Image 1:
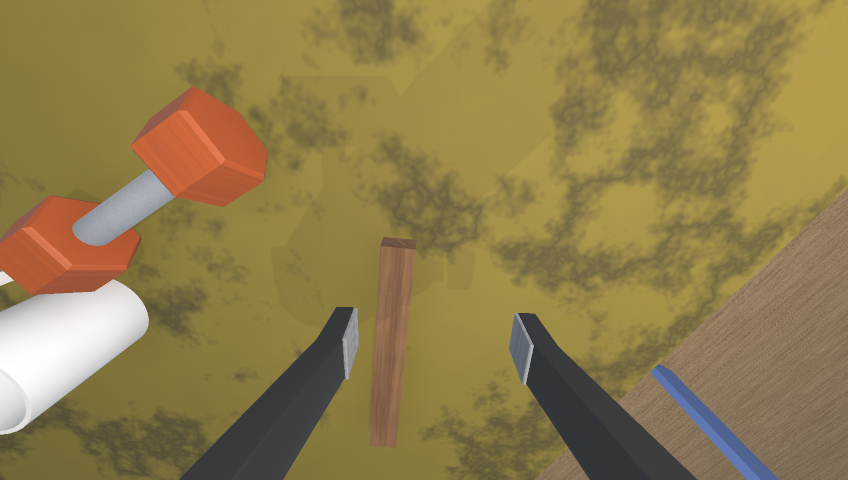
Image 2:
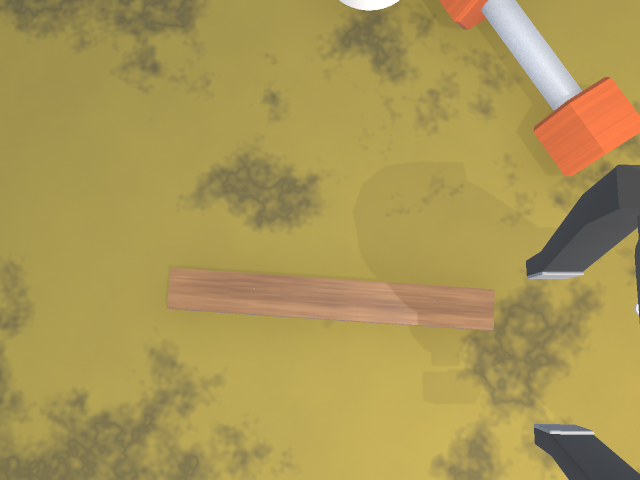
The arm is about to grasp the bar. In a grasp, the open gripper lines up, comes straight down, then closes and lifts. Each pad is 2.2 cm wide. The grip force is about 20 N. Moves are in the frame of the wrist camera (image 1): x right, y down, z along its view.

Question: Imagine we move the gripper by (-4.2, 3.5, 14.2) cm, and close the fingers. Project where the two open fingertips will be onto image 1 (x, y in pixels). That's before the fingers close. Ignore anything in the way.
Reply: (345, 321) and (426, 323)

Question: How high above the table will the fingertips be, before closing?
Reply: 0.9 cm

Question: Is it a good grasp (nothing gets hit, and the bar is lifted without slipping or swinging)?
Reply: Yes

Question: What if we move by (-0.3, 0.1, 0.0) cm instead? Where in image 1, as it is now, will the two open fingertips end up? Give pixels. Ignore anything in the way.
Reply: (352, 328) and (506, 333)

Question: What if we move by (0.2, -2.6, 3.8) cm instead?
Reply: (374, 268) and (498, 272)

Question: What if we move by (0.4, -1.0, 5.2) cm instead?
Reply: (380, 290) and (496, 294)

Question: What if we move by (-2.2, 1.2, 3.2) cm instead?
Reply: (333, 331) and (461, 335)
